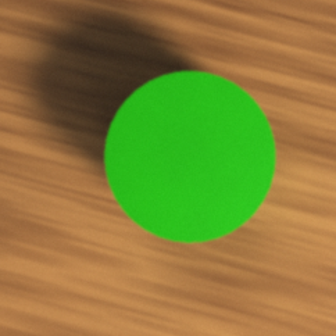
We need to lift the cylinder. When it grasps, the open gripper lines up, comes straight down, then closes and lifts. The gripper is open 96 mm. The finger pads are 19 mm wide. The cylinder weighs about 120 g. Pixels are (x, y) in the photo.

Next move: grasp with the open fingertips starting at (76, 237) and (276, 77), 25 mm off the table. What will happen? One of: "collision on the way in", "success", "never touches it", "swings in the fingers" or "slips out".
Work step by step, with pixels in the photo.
Way in: clear.
The fingers overlap it by 23 mm from their tips.
Width at the pads: 58 mm
Once gripped, the pads press on it head-on.
Weight: about 120 g
Center of mass: (192, 155), 3 mm horizontally from the middle of where it's gripped
The pads can hold that.
Answer: success
